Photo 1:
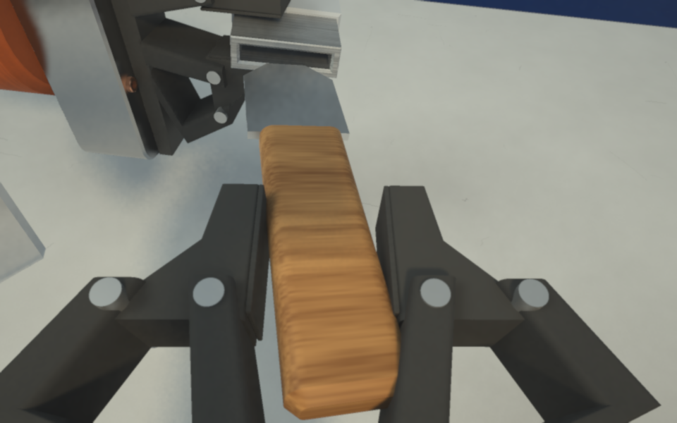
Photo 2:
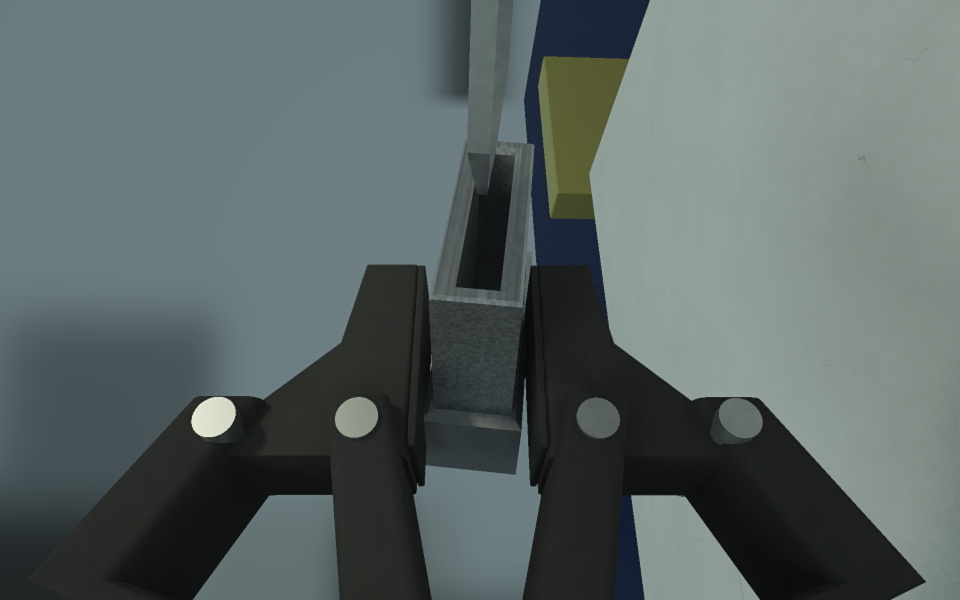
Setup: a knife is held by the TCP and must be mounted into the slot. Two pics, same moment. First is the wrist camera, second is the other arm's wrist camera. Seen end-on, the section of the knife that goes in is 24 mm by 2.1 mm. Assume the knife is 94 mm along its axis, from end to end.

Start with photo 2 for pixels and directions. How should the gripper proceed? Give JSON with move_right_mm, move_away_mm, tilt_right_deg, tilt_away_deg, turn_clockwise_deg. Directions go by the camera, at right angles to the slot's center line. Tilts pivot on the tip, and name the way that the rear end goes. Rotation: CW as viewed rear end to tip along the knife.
{"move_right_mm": 0.5, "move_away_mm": 0.0, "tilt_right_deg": -1, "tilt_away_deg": -6, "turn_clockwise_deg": -1}
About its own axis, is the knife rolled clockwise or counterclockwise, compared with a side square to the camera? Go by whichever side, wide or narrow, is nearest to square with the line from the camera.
Clockwise
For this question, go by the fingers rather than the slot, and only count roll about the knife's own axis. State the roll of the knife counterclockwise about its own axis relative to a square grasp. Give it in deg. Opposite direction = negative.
-8
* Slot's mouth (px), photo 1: (285, 58)
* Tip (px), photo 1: (286, 66)
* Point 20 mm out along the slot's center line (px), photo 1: (285, 95)
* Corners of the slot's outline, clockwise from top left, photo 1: (239, 45), (332, 55), (329, 70), (239, 61)
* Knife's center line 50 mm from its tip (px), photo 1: (309, 189)
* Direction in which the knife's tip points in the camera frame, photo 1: [-0.18, -0.73, 0.66]
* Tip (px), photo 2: (487, 170)
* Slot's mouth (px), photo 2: (489, 208)
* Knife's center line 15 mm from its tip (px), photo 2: (494, 34)
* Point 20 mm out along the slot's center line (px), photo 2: (496, 43)
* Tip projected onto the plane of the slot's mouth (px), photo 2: (485, 207)
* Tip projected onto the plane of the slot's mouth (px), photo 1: (286, 57)
